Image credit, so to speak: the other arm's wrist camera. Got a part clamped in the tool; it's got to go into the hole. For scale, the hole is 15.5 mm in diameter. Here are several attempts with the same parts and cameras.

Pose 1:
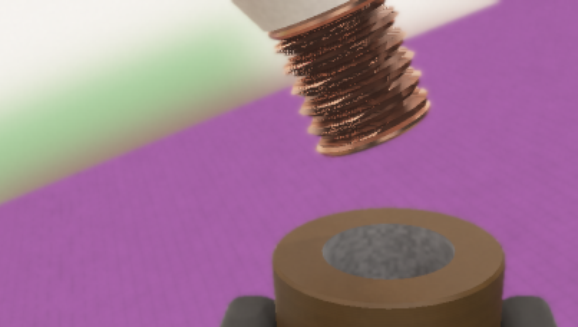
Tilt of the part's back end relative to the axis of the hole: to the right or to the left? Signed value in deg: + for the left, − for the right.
21

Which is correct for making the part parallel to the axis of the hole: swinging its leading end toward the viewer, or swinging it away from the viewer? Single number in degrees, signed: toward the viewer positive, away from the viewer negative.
-2

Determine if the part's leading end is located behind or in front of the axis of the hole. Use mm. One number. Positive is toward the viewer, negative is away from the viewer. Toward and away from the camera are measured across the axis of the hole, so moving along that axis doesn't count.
-3
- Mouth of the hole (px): [388, 249]
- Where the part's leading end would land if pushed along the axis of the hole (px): [376, 240]

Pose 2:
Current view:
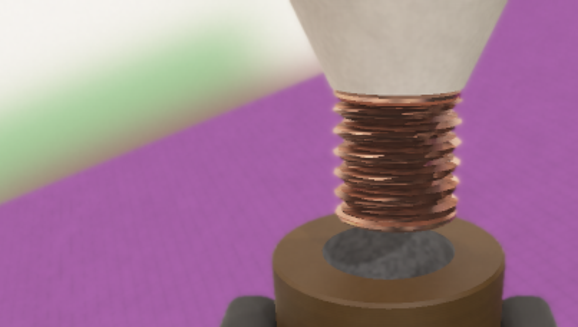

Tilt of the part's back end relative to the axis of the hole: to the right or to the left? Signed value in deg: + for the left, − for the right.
0

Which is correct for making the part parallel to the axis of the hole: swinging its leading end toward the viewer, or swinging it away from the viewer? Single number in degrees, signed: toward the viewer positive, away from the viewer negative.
-6

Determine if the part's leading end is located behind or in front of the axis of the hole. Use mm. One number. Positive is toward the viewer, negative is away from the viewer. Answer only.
1
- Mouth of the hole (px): [388, 249]
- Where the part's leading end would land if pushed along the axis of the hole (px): [396, 254]

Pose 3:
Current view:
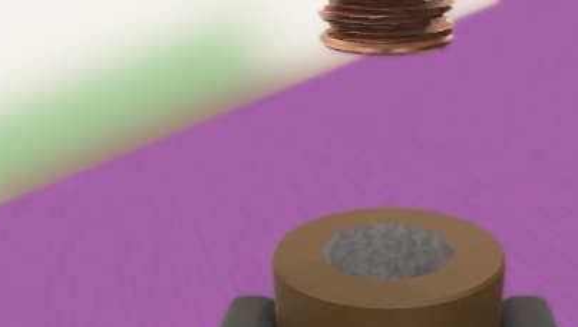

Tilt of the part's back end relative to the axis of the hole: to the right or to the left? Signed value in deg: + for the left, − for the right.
0

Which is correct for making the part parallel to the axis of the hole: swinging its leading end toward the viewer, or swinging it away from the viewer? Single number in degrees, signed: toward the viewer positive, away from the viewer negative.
0

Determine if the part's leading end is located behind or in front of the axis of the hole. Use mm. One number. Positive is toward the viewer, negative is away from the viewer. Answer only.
0
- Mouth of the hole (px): [388, 249]
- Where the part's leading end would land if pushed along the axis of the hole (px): [386, 251]

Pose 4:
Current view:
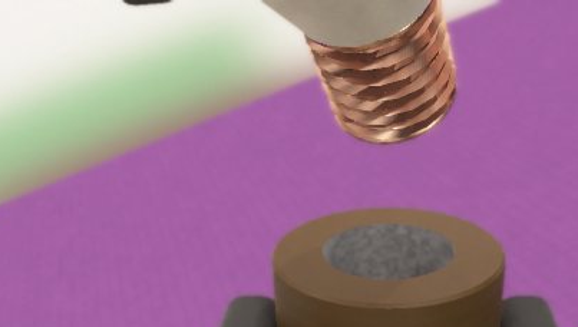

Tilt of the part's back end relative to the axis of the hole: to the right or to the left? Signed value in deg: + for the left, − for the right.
13

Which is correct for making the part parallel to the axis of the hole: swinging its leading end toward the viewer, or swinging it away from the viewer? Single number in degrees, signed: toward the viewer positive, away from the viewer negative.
31

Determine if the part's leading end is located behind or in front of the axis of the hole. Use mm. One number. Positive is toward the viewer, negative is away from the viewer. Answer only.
-3
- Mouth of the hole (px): [388, 249]
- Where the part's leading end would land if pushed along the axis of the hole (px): [395, 239]

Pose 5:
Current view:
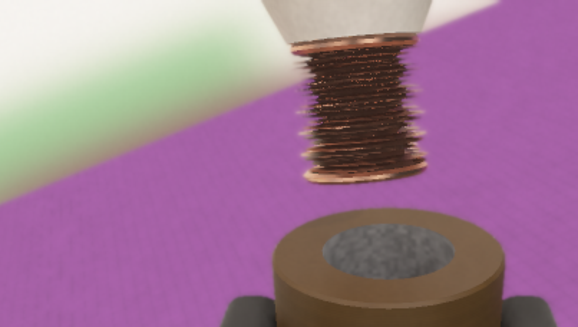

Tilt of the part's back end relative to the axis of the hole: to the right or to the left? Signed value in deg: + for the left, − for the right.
5

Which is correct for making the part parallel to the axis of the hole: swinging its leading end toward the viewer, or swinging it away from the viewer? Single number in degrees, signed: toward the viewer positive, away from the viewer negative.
-13

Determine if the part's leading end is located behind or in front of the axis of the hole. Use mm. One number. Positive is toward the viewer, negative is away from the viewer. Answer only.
2
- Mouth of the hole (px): [388, 249]
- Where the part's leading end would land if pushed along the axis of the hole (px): [367, 255]

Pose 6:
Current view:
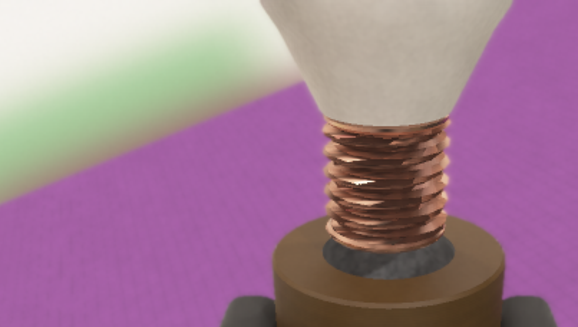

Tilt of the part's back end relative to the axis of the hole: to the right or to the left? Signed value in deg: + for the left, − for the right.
0

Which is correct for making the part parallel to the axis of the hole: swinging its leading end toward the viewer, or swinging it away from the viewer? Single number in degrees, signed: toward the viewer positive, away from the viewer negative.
0

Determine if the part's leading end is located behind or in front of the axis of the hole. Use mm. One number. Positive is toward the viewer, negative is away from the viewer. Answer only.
0
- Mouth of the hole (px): [388, 249]
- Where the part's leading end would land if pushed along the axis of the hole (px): [386, 250]

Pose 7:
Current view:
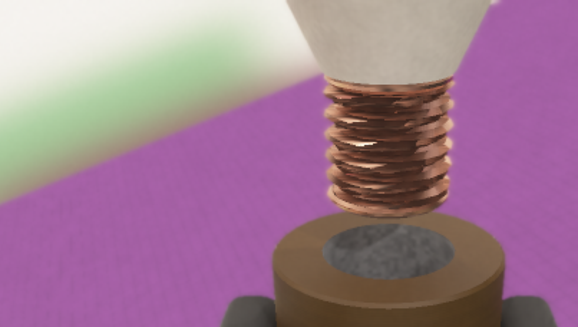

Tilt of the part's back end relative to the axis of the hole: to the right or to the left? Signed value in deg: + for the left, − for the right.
0

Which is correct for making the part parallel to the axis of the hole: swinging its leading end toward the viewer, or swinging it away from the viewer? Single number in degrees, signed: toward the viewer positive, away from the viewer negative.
0

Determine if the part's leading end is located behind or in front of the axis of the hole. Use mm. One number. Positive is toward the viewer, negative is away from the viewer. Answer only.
0
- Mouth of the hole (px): [388, 249]
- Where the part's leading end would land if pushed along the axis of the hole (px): [388, 249]

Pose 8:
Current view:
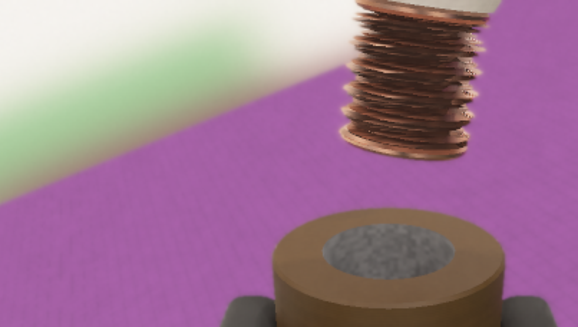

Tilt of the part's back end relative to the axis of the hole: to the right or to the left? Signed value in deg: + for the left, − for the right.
-7

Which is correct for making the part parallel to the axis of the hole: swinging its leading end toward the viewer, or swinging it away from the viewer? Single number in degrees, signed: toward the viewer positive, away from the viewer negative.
-5

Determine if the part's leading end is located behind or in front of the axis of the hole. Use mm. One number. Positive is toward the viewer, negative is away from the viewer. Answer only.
3
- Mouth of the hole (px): [388, 249]
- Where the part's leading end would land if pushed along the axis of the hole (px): [402, 259]
